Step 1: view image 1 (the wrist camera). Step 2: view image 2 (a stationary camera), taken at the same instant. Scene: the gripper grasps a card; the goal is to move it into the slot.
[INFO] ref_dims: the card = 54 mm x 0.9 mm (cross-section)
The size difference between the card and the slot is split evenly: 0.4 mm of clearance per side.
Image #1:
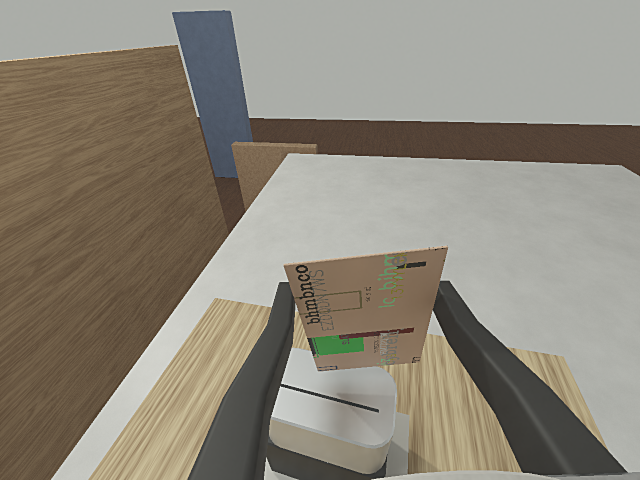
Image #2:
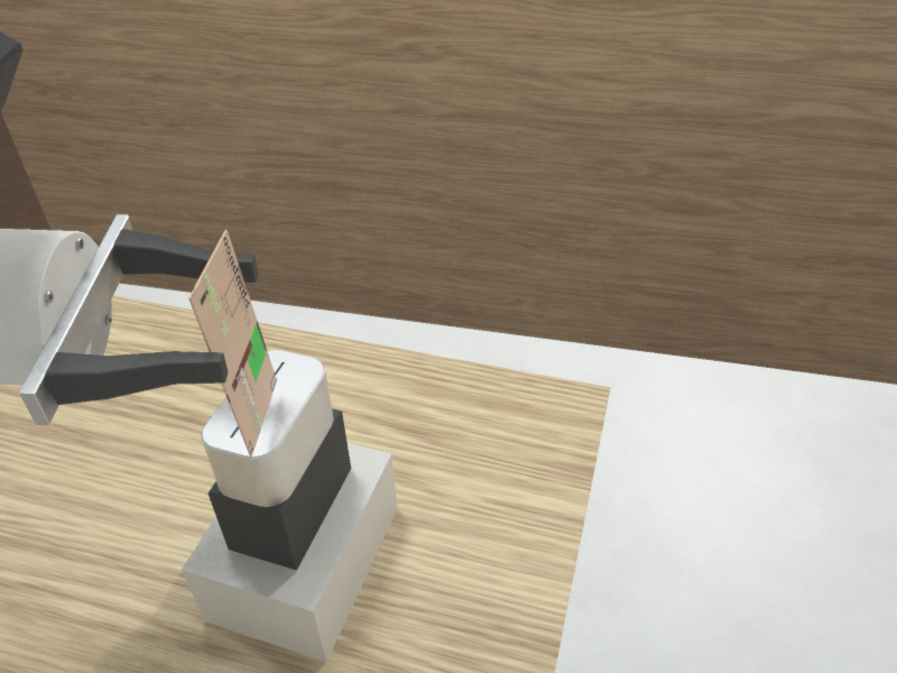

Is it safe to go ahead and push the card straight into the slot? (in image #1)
No. Tilt the card's top 5 degrees to the right and 7 degrees further from the camera, pivoting on its tip. Twist it 17 degrees clockwise, as seen from its top. Shift the card 21.1 mm to the left and 12.9 mm nearer to the camera. Then guide it straight in.

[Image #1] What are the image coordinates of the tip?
(368, 366)

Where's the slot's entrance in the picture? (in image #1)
(326, 397)

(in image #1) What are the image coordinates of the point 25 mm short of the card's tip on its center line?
(367, 344)

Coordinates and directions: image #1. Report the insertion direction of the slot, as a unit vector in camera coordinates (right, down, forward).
[0.02, 0.80, 0.60]

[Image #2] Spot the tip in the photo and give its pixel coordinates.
(264, 416)

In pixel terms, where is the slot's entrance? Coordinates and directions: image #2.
(258, 398)

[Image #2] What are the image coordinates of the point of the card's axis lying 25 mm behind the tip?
(249, 376)

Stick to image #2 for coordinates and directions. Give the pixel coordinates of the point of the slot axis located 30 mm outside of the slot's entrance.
(247, 355)

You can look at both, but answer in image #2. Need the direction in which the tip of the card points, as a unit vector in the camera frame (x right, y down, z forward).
[0.14, 0.80, 0.58]

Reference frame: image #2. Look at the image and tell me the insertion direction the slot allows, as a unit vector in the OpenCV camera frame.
[0.03, 0.75, 0.67]

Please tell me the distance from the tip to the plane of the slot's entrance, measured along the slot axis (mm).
11.3

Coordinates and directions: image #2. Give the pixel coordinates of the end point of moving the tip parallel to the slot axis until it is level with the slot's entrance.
(268, 432)

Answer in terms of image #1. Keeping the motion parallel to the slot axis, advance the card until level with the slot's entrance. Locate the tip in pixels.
(366, 377)

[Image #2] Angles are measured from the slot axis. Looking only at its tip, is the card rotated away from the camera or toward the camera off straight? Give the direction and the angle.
Toward the camera, 8°

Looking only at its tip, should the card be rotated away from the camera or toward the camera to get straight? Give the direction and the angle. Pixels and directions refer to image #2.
Away from the camera, 8°

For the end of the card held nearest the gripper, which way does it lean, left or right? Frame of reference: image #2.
left
